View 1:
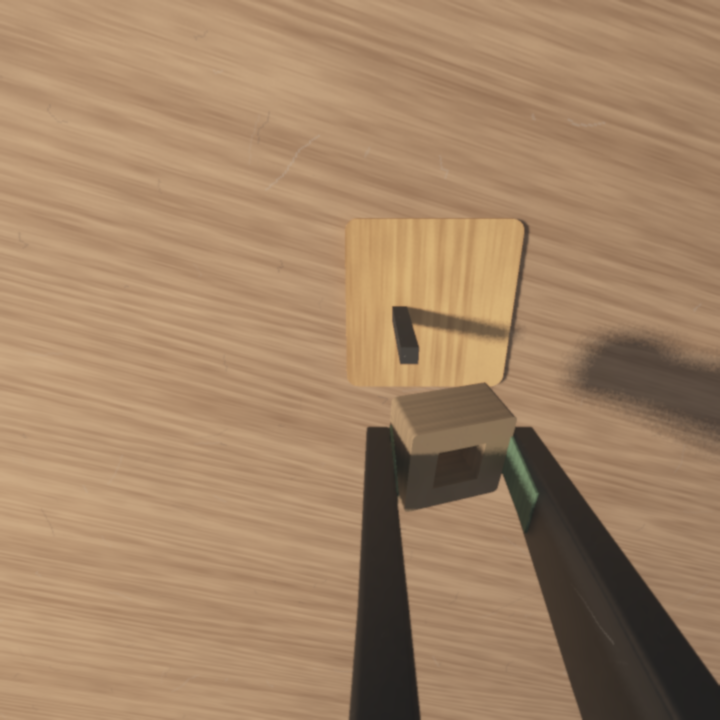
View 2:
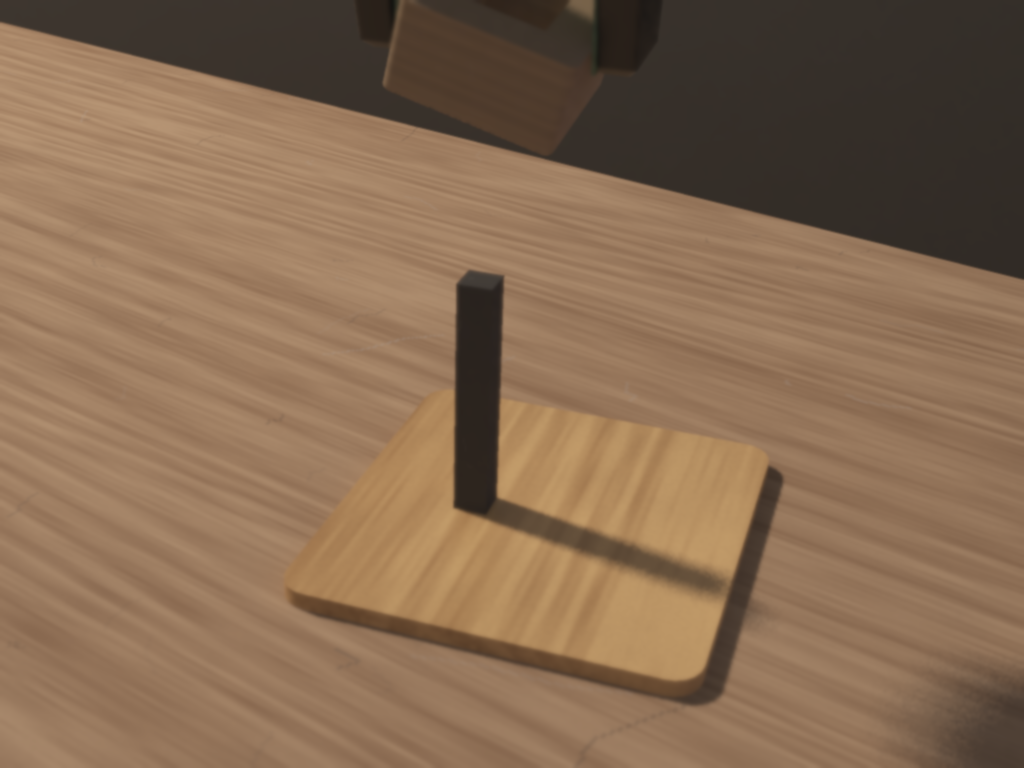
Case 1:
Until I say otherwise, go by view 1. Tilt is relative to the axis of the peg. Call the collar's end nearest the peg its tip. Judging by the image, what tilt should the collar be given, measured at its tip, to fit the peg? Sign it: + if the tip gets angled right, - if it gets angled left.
13°
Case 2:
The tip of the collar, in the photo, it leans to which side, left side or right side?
left
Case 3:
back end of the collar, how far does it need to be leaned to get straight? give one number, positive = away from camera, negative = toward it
-13°
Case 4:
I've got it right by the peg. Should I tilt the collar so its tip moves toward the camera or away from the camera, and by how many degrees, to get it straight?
Tip away from the camera, 13°
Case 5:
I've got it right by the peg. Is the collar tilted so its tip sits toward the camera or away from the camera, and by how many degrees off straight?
Tip toward the camera, 13°
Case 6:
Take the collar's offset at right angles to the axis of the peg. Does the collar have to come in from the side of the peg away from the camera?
Yes
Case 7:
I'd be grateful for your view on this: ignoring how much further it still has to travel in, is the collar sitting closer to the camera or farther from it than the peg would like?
farther
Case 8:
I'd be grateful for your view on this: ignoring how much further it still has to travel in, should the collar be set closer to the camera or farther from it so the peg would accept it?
closer
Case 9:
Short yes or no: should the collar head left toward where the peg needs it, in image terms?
Yes
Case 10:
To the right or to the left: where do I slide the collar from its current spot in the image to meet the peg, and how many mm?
To the left, 2 mm
